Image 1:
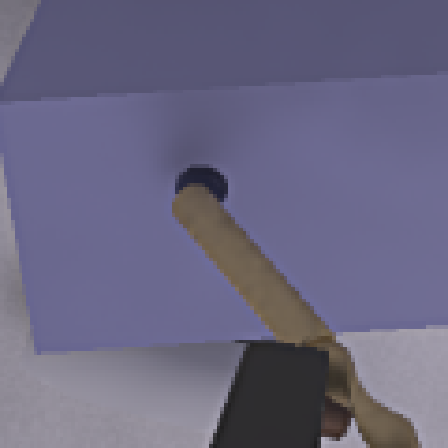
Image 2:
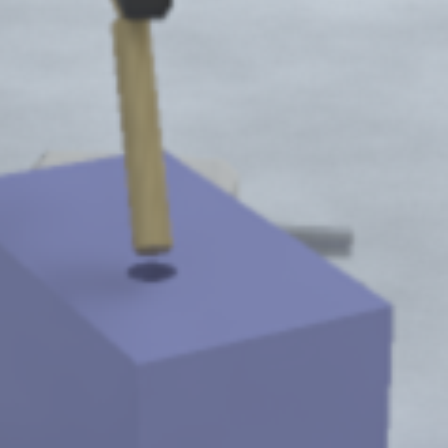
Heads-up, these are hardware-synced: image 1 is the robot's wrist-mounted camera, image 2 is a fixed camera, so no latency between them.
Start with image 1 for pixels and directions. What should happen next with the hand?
Tilt the held drill bit's rear end 34° left, pivoting on its leading end. Shift the held drill bit 0.9 mm right. Then guide it straight in.
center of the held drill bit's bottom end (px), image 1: [188, 200]
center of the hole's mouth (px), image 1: [201, 188]
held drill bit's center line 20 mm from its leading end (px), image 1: [292, 321]
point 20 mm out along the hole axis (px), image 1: [174, 305]
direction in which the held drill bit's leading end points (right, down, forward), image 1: [-0.58, -0.41, 0.71]
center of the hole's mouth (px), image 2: [151, 271]
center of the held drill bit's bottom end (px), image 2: [153, 252]
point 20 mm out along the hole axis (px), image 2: [150, 83]
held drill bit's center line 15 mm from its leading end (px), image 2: [139, 108]
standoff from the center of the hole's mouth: 2.5 mm
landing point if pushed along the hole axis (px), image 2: [153, 275]
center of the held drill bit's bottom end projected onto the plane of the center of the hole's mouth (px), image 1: [192, 186]
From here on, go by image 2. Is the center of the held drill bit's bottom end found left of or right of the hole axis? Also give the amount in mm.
right, 0.2 mm
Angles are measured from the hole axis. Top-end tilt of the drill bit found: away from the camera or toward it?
The top end is tilted 34° away from the camera.
